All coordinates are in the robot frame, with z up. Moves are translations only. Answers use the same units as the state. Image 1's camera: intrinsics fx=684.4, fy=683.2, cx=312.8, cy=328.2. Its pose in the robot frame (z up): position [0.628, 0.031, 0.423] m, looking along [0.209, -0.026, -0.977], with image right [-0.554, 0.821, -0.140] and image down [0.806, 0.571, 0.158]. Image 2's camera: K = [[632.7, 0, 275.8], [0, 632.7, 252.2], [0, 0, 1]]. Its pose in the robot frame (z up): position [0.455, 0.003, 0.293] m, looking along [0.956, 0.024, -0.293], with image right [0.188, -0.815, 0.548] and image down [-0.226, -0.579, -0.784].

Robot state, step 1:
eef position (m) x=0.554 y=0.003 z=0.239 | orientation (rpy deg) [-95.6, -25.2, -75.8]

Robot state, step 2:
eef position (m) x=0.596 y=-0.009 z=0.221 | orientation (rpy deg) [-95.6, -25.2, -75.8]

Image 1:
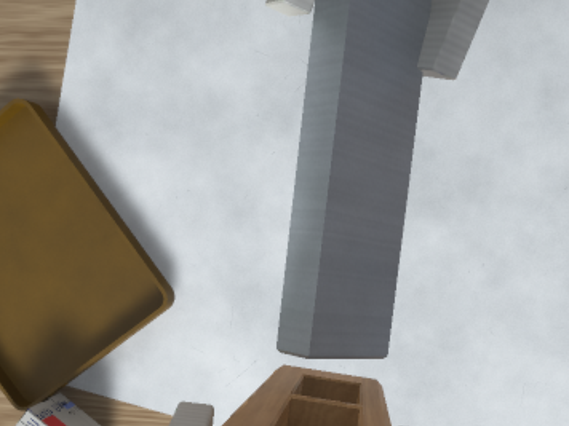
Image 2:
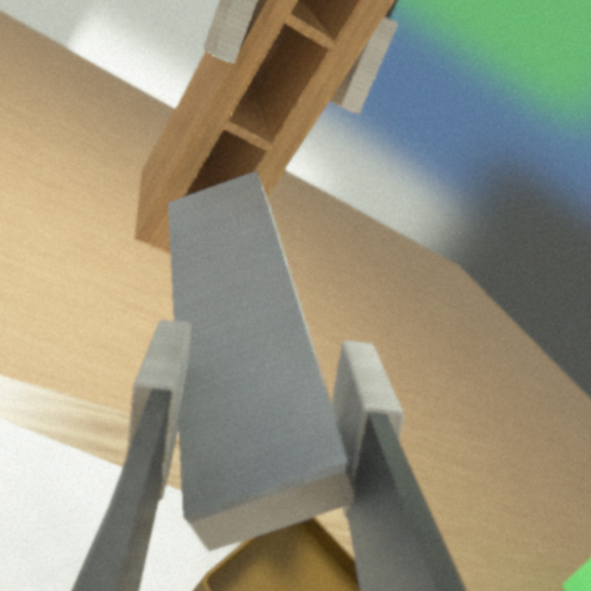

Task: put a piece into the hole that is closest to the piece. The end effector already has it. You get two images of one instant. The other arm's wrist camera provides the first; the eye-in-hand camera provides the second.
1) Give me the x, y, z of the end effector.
x=0.596 y=-0.009 z=0.221

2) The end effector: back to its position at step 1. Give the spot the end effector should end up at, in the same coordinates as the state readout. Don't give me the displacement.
x=0.554 y=0.003 z=0.239
